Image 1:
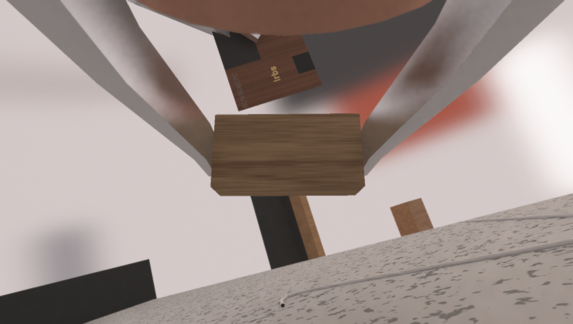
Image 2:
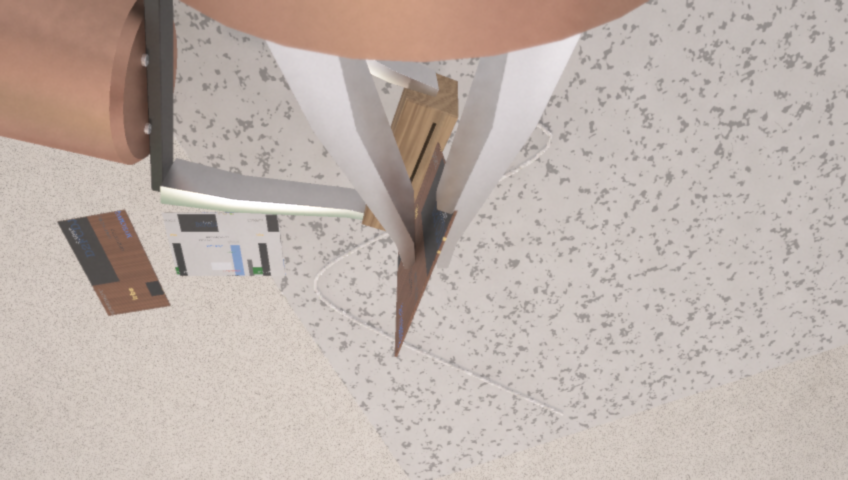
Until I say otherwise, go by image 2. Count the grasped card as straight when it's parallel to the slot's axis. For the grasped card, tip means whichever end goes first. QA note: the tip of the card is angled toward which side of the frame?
Left

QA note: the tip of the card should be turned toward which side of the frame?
Right

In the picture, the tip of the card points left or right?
left

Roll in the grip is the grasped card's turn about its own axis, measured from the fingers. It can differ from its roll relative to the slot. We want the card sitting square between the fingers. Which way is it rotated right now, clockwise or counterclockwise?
Right now it's rotated clockwise, by 21°.

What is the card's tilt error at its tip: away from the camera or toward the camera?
The tip is off by 19° away from the camera.

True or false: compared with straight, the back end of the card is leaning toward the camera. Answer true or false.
true

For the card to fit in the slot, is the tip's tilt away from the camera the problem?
Yes

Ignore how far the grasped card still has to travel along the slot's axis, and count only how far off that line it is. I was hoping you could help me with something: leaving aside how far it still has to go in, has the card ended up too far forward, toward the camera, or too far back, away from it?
back

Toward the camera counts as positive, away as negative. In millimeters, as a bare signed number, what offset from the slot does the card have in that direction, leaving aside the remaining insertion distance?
-1.8

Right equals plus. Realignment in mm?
-2.6 mm

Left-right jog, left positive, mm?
2.6 mm
